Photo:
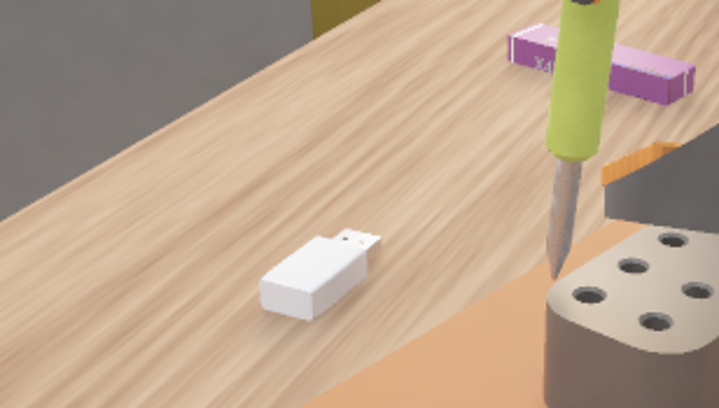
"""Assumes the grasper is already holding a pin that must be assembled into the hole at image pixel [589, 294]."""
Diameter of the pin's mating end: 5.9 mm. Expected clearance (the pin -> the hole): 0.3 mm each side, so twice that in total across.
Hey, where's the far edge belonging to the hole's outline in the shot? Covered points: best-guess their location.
[589, 288]
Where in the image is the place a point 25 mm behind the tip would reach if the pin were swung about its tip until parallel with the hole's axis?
[557, 183]
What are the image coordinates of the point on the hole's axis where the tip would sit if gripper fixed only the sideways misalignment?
[589, 288]
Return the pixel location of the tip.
[553, 280]
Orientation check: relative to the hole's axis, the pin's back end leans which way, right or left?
Right
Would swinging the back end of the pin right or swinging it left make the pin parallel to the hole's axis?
Left
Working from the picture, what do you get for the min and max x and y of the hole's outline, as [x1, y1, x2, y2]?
[575, 288, 603, 301]
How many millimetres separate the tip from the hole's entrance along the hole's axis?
2 mm
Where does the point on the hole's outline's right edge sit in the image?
[603, 295]
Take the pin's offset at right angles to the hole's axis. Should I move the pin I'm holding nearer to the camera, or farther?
I should move it nearer.
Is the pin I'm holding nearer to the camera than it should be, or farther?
It's farther than it should be.
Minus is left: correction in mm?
9 mm
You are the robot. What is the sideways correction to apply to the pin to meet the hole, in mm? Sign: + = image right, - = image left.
+9 mm
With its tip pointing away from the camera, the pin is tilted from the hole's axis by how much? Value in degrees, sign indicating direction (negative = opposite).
-0.7
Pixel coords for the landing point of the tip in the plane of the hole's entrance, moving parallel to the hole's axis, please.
[553, 286]
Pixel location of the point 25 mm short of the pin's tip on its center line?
[566, 183]
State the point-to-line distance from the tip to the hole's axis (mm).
9
